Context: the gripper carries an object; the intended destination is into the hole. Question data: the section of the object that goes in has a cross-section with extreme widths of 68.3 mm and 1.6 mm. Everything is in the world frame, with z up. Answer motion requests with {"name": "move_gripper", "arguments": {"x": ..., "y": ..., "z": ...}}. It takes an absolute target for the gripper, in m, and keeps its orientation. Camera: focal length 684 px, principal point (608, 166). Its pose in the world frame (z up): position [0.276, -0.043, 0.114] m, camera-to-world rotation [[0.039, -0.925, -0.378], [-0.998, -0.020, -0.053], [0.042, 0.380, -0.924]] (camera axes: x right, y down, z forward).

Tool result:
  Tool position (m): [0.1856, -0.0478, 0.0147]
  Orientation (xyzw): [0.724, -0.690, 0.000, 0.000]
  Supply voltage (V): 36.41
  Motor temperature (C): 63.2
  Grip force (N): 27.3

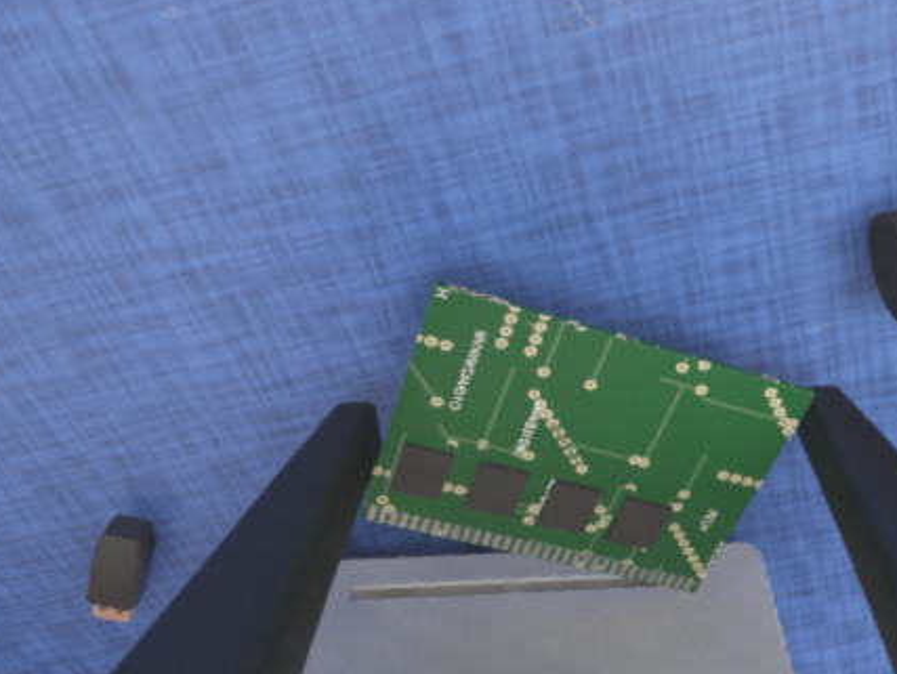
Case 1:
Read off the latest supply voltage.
36.41 V

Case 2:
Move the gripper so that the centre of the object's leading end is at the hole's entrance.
{"name": "move_gripper", "arguments": {"x": 0.1711, "y": -0.0443, "z": 0.0105}}

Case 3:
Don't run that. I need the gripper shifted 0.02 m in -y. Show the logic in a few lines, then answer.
Now at [0.1856, -0.0478, 0.0147]
Move by [0.0000, -0.0200, 0.0000]
x: 0.1856 + 0.0000 = 0.1856
y: -0.0478 - 0.0200 = -0.0678
z: 0.0147 + 0.0000 = 0.0147
Answer: {"name": "move_gripper", "arguments": {"x": 0.1856, "y": -0.0678, "z": 0.0147}}
